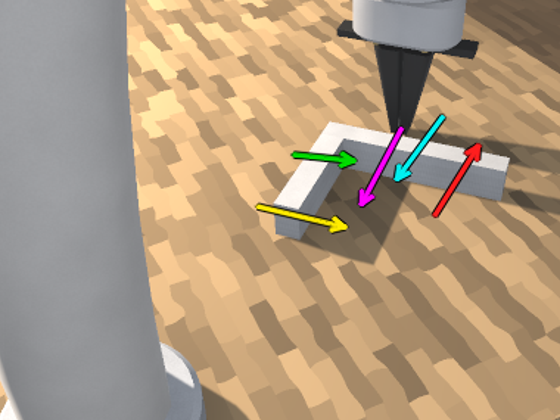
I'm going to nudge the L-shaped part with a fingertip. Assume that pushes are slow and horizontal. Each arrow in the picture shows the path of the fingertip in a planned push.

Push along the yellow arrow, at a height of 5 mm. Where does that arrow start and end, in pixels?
From [258, 206] to [344, 226]

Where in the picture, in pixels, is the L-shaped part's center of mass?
[374, 169]

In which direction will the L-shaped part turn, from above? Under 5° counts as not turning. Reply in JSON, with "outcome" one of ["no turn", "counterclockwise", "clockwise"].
{"outcome": "counterclockwise"}
